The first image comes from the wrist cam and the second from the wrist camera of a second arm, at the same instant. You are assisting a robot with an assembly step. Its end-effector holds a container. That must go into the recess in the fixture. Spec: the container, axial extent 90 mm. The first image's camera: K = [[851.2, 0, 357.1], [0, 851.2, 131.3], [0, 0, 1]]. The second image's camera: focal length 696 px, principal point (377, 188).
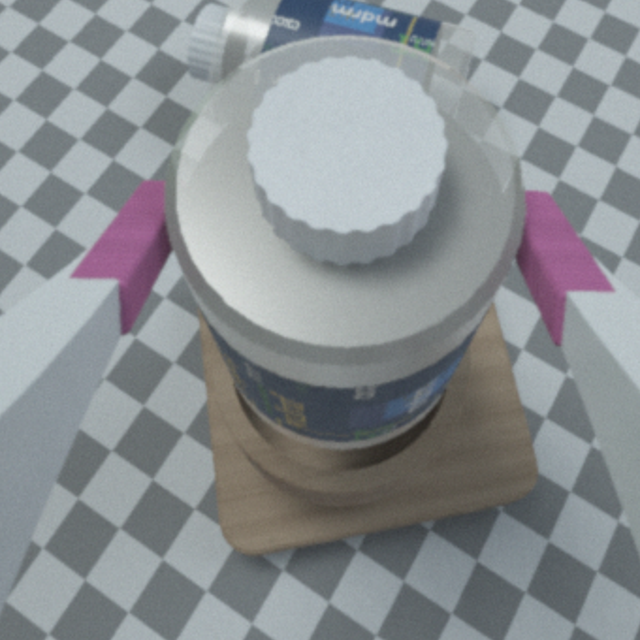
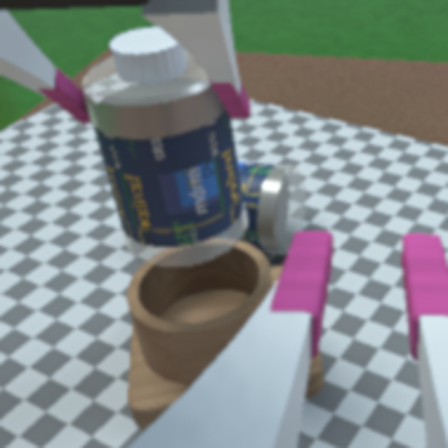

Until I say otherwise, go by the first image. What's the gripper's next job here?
Shift the container 1.6 mm toward the top of the picture. Then guide it straight in.
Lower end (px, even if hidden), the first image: (342, 326)
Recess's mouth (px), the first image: (341, 353)
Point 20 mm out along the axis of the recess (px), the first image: (341, 332)
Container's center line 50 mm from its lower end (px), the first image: (344, 248)
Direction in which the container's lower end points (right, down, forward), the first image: [-0.02, 0.48, 0.88]
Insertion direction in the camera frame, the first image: [-0.02, 0.48, 0.88]
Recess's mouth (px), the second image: (199, 280)
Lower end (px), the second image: (188, 231)
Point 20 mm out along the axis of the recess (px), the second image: (192, 247)
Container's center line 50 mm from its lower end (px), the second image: (167, 134)
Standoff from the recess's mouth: 30.4 mm
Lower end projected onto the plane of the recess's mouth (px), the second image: (199, 282)
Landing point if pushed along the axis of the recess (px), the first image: (341, 359)
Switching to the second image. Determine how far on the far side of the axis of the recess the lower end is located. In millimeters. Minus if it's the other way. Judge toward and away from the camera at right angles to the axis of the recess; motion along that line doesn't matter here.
-1.5
